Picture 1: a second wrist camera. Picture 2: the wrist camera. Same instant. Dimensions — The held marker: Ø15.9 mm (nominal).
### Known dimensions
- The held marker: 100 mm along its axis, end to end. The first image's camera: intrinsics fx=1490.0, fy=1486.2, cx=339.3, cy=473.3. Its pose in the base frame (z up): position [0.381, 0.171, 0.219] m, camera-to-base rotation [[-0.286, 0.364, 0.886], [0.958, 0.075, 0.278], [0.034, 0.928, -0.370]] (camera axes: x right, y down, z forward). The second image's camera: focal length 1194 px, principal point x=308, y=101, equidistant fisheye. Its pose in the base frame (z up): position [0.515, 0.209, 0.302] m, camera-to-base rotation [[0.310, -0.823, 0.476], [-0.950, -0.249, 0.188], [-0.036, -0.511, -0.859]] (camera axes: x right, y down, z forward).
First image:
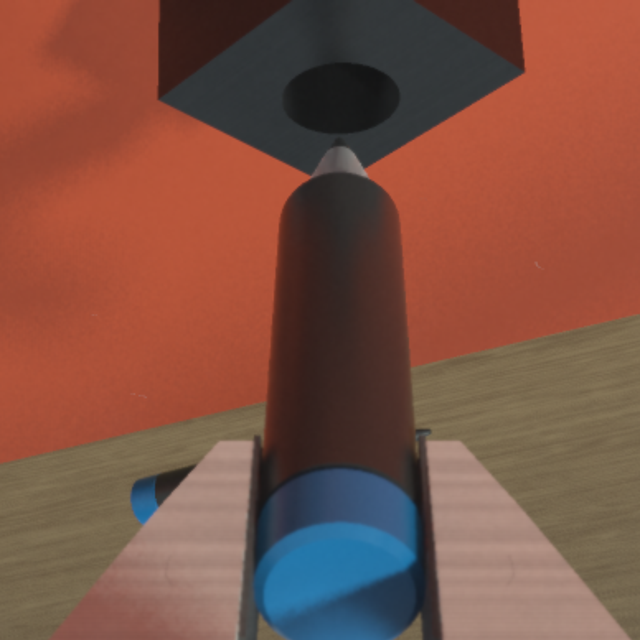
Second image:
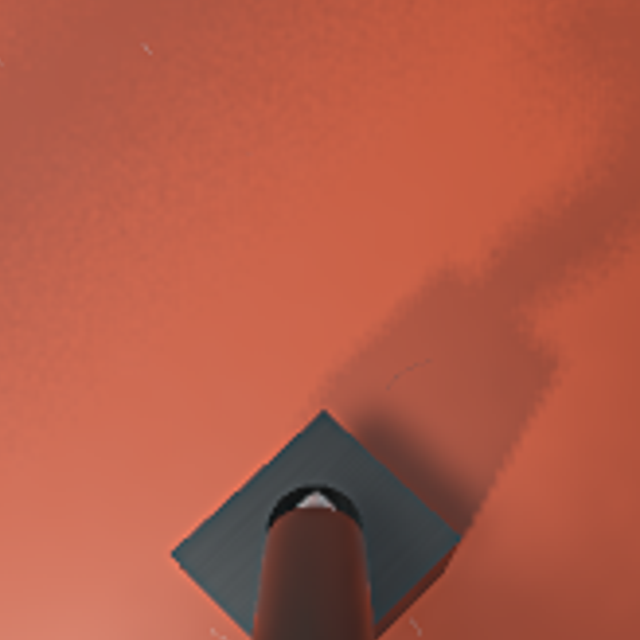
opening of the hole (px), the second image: x=314, y=531
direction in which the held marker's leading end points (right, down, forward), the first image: [0.00, -0.59, 0.80]
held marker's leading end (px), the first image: x=339, y=142
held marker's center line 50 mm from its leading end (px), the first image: x=339, y=317
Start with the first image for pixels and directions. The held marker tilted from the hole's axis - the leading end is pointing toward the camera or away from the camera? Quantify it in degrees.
away, 31.8°
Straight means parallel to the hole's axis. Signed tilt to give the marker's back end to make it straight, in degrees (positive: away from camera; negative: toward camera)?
+31.8°
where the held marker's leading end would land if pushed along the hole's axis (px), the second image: x=317, y=497
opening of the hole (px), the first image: x=340, y=99
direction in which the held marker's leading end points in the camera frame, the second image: [0.01, -0.02, 1.00]
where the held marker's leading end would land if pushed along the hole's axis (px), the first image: x=339, y=125
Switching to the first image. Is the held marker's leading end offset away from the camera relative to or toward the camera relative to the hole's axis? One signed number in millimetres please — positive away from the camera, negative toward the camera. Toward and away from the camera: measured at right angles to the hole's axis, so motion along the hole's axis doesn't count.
+6
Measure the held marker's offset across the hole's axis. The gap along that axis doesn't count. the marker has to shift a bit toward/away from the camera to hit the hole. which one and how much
toward, 6 mm
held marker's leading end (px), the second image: x=316, y=493
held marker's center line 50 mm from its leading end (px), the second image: x=313, y=616
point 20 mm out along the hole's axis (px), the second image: x=310, y=509
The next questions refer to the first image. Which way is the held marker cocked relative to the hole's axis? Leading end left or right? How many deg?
right, 0.9°
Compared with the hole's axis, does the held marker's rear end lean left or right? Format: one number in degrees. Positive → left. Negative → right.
+0.9
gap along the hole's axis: 3 mm
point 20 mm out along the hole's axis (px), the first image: x=345, y=221
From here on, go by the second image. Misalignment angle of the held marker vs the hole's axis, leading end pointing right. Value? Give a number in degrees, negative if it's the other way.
-0.9
